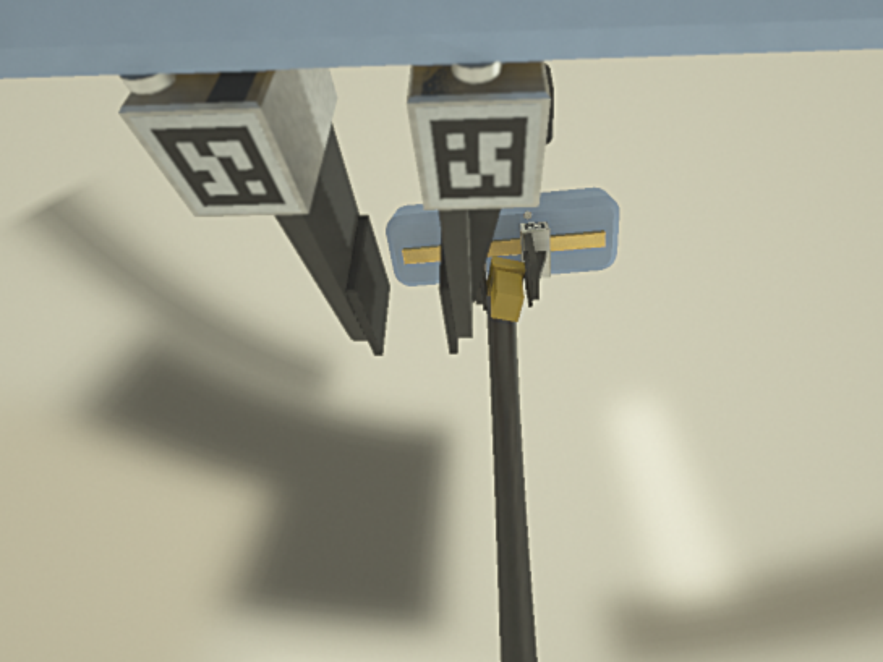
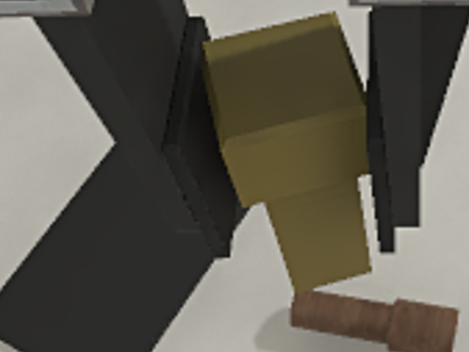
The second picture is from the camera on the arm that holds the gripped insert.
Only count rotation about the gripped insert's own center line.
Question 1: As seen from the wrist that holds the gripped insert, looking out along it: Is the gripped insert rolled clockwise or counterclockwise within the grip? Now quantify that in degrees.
counterclockwise, 16.5 degrees
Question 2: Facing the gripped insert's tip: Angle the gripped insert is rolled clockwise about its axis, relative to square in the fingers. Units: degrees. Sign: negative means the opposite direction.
16.5
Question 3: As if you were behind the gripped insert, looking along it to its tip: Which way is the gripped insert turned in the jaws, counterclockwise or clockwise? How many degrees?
counterclockwise, 16.5 degrees
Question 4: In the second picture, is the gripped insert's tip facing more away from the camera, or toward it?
away
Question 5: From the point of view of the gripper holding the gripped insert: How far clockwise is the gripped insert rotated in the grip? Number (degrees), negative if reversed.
-16.5
